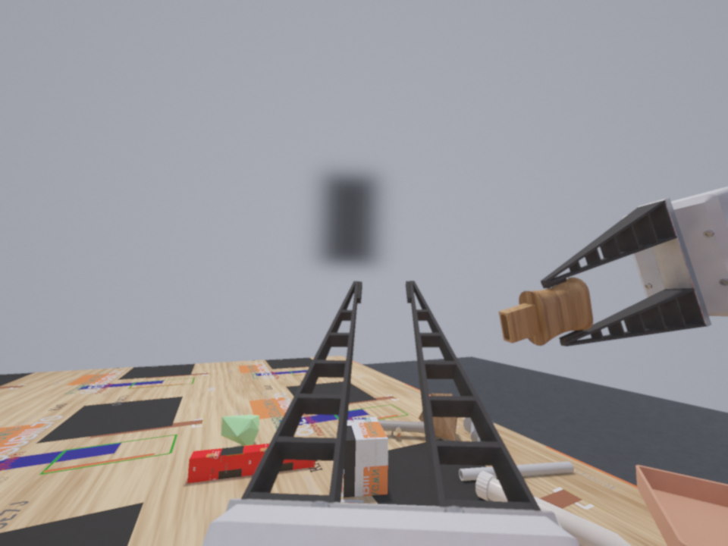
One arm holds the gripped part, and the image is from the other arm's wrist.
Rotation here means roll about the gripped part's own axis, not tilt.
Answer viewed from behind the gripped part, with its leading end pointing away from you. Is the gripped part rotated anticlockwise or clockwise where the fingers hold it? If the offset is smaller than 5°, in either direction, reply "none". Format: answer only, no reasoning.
anticlockwise

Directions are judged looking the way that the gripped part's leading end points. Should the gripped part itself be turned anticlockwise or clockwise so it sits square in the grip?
clockwise

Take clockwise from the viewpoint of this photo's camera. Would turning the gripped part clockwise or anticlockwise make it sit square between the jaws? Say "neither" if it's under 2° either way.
anticlockwise
